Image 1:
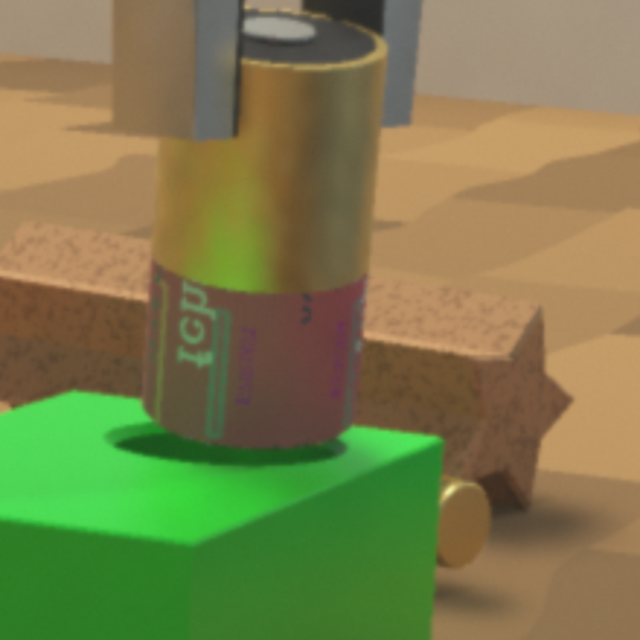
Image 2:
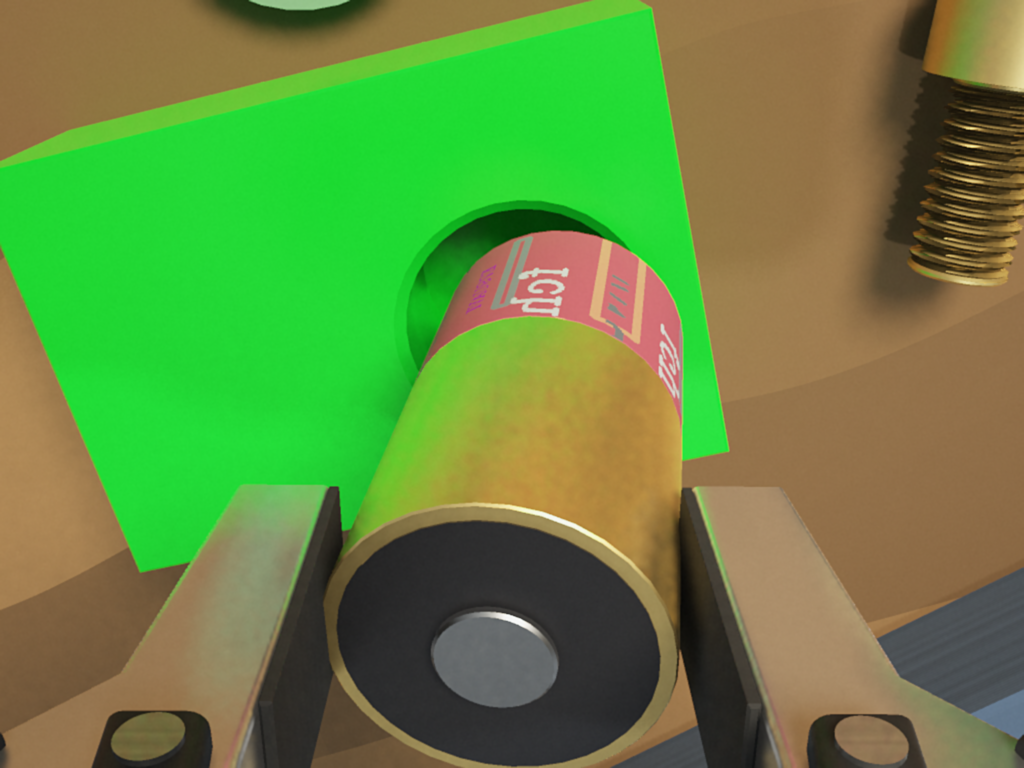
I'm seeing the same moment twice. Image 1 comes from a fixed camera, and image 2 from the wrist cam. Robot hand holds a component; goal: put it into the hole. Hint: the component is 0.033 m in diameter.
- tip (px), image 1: [249, 411]
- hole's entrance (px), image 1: [226, 442]
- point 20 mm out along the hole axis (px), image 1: [232, 315]
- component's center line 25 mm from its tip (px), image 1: [260, 260]
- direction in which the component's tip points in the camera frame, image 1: [-0.14, 0.93, 0.33]
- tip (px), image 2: [562, 340]
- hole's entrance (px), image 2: [524, 329]
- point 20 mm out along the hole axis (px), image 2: [526, 383]
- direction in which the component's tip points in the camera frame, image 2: [0.15, -0.50, 0.86]
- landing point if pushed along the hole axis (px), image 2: [561, 330]
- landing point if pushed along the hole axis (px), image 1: [247, 438]
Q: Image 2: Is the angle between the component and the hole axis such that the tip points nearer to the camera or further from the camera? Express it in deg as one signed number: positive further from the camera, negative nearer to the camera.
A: -7
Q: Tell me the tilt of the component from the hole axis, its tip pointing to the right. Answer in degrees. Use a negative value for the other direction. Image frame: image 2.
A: 9
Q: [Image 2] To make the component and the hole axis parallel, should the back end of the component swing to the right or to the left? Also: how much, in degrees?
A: 9° right
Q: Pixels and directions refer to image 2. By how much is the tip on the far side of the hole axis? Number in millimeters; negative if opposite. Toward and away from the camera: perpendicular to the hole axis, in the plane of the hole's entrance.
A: 1
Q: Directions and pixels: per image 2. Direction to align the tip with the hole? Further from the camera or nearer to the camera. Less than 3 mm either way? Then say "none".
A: none
